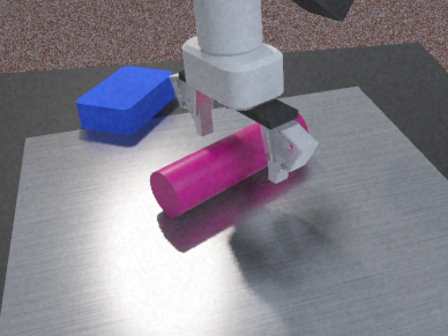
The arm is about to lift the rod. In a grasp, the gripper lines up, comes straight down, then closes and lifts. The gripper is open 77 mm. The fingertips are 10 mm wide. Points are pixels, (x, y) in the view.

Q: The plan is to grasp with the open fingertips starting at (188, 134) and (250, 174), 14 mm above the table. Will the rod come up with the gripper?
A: Yes.
